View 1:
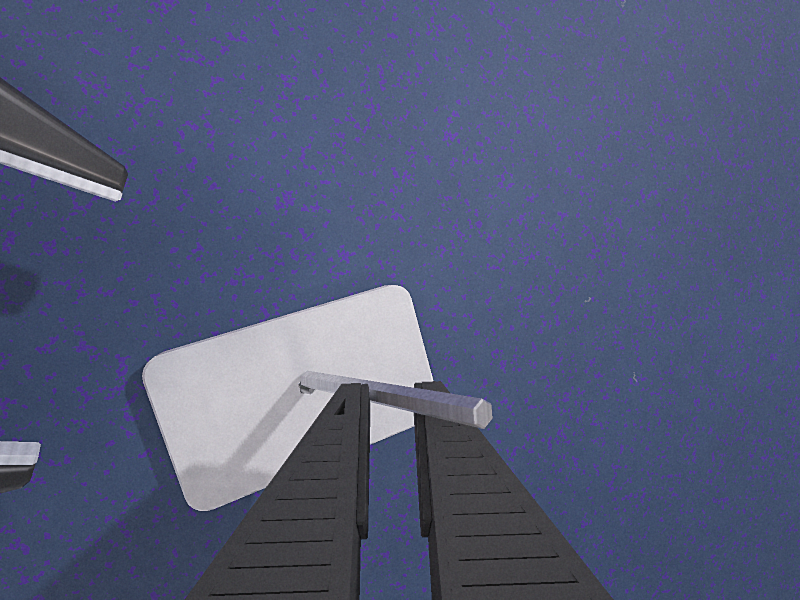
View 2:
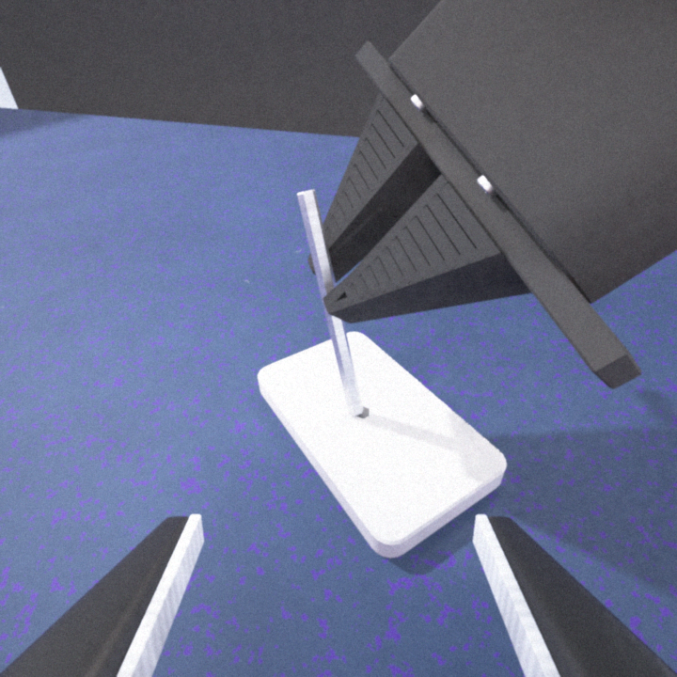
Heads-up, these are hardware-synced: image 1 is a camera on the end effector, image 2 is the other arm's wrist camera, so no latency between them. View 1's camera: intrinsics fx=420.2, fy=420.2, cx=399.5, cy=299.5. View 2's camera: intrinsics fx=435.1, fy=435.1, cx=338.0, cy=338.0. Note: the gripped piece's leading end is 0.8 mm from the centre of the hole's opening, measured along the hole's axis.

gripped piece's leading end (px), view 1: (307, 379)
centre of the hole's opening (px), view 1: (308, 385)
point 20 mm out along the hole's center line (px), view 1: (316, 404)
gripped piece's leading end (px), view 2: (356, 412)
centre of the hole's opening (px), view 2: (362, 411)
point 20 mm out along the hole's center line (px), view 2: (363, 364)
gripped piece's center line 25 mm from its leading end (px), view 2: (339, 340)
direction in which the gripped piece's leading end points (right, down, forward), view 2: [0.21, 0.91, 0.35]
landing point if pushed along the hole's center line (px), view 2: (356, 414)
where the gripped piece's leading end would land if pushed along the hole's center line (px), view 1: (307, 378)

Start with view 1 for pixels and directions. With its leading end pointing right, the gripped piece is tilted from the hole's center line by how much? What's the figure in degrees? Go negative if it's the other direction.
-19

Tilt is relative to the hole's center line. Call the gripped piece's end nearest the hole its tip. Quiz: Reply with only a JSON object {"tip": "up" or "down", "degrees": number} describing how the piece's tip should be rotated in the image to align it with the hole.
{"tip": "up", "degrees": 6}

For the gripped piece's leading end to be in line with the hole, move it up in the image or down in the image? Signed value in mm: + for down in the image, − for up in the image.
2

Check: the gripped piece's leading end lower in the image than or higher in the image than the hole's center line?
higher

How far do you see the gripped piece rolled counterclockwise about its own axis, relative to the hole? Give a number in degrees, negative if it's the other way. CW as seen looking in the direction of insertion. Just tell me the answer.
-14
